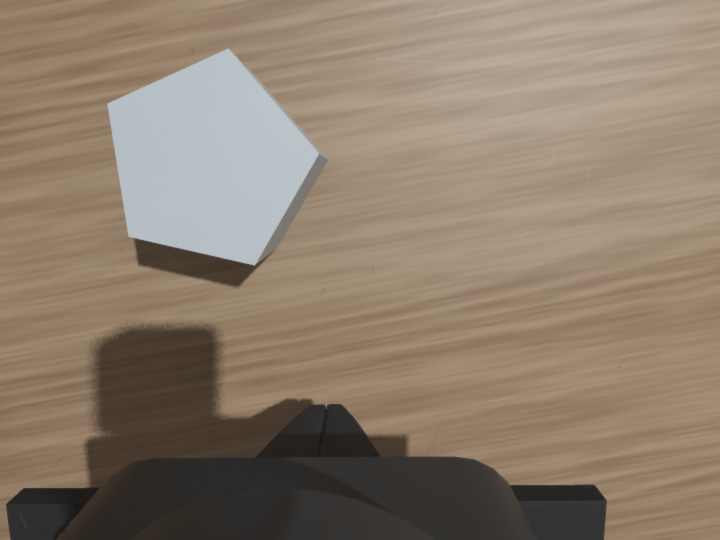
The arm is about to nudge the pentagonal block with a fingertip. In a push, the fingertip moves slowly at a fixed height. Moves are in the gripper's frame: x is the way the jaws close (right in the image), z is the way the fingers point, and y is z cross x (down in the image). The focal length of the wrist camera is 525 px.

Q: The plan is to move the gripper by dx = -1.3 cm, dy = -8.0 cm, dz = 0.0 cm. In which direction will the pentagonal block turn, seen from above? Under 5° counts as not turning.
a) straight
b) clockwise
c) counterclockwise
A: c

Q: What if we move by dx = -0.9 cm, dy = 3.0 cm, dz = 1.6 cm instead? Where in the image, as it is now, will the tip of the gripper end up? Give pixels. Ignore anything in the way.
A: (304, 479)

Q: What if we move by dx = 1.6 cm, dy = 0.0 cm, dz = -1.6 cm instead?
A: (384, 442)

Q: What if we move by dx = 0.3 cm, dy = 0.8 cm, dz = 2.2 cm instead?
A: (341, 408)

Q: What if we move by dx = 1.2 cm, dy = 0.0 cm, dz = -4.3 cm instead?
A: (373, 505)

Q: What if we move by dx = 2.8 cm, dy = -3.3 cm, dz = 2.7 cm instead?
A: (415, 281)

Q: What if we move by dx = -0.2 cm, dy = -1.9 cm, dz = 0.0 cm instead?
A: (318, 350)

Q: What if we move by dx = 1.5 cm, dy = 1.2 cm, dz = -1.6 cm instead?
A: (383, 485)
